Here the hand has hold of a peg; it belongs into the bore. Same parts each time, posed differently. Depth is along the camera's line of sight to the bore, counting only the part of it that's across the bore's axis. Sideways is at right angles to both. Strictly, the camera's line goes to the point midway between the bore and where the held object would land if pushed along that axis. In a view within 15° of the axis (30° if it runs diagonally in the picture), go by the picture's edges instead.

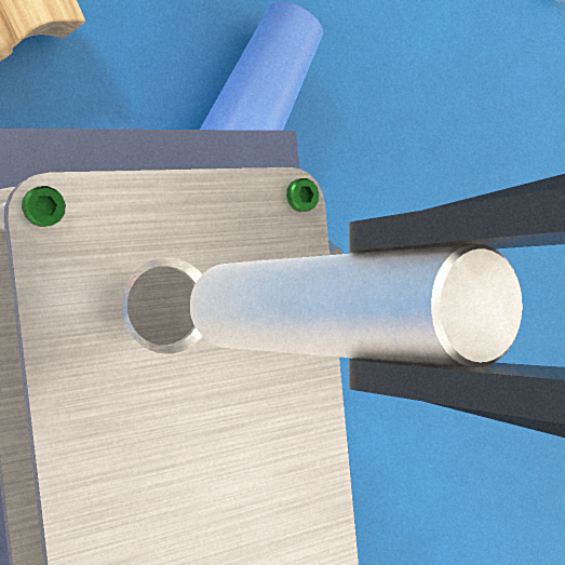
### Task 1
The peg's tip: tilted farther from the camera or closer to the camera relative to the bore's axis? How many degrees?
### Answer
0 degrees
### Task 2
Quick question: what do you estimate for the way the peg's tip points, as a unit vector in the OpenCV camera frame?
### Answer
[-0.60, 0.00, 0.80]
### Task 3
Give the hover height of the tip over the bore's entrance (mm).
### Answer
21.8 mm

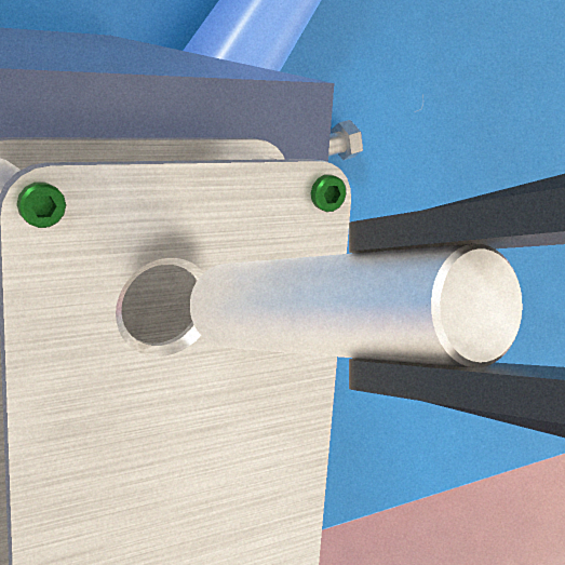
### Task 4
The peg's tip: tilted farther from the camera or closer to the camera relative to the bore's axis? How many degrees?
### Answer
farther, 10 degrees
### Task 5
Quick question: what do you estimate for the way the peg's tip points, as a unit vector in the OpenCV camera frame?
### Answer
[-0.60, 0.00, 0.80]
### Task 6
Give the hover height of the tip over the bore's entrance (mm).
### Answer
11.5 mm

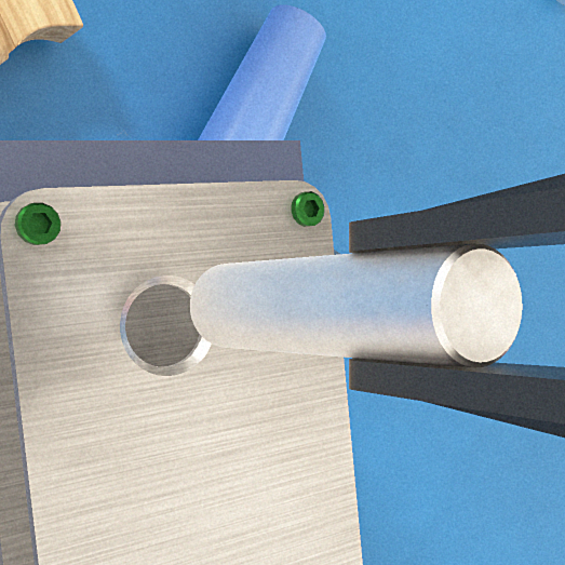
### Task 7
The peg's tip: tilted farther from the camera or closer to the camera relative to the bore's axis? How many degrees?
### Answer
0 degrees
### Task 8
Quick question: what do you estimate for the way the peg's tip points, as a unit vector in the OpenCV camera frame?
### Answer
[-0.60, 0.00, 0.80]
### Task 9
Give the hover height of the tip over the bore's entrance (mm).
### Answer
15.9 mm

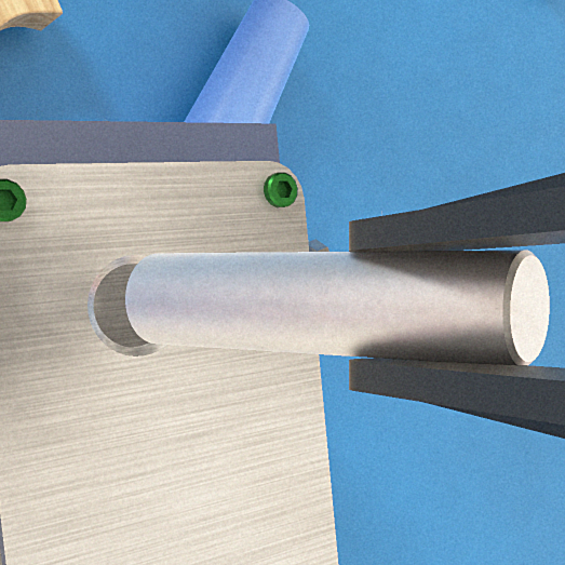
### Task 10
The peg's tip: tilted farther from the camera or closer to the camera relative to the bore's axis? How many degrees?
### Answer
closer, 22 degrees
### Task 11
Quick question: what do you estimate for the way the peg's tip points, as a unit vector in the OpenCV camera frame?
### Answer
[-0.86, -0.02, 0.52]
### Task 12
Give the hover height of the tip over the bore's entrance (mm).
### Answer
20.7 mm

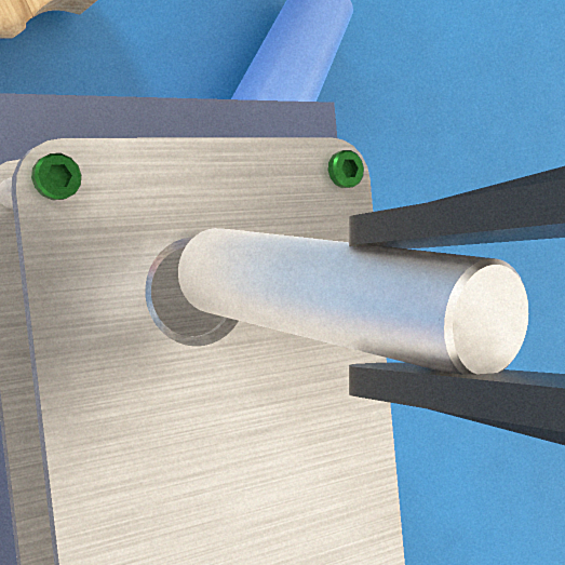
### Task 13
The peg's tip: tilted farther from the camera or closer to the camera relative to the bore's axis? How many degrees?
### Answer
closer, 4 degrees
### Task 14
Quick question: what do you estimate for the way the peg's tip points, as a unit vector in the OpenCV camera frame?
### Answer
[-0.65, -0.12, 0.75]
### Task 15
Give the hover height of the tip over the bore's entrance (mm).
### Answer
2.4 mm

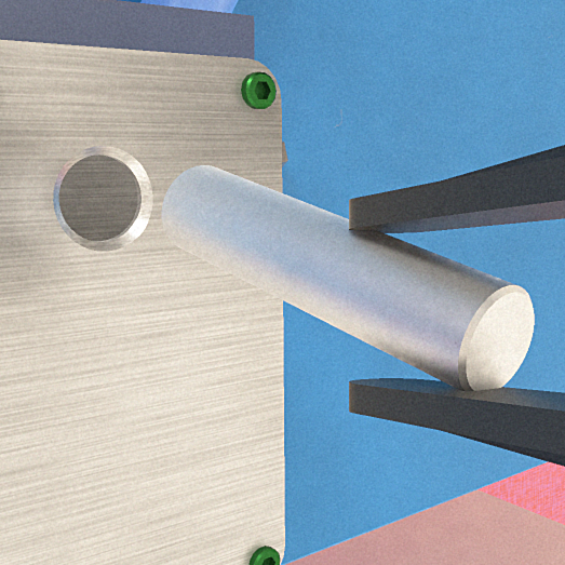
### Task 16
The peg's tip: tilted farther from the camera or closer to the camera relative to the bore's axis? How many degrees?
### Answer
closer, 7 degrees
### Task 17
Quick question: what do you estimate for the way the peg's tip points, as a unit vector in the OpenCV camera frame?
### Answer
[-0.71, -0.33, 0.63]
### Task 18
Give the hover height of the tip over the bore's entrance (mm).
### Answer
19.8 mm

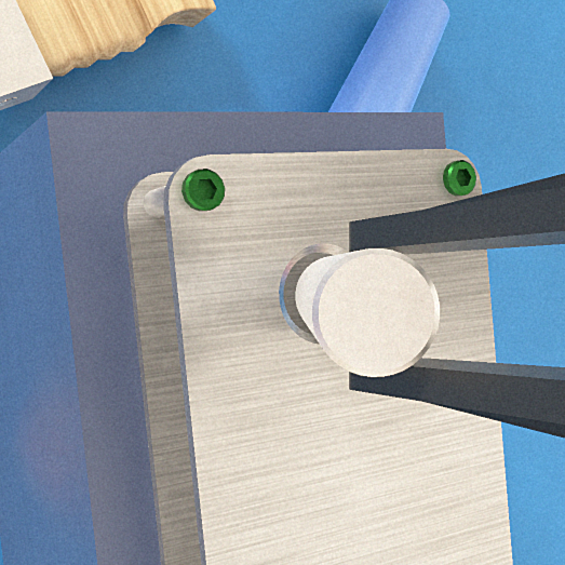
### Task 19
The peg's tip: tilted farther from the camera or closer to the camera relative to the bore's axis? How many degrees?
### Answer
farther, 24 degrees
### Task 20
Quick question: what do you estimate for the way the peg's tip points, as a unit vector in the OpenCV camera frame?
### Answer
[-0.12, -0.04, 0.99]
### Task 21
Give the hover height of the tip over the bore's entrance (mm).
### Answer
3.6 mm

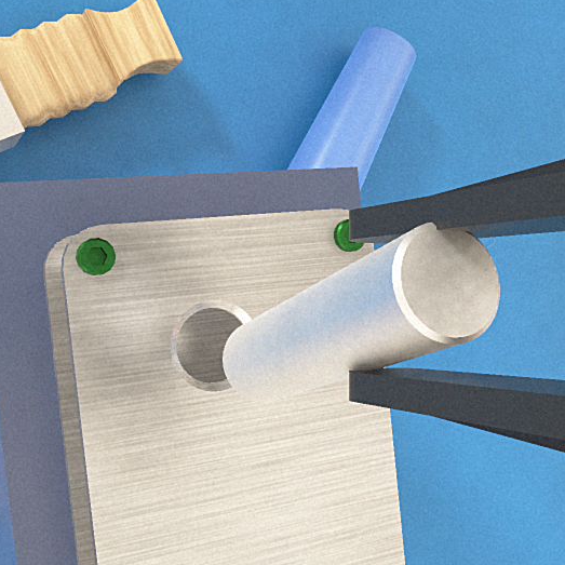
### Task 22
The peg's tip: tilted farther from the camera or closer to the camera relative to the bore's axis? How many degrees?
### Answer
farther, 2 degrees
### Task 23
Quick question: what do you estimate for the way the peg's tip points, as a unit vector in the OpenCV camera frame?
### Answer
[-0.45, 0.20, 0.87]
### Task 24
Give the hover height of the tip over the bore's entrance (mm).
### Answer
26.0 mm
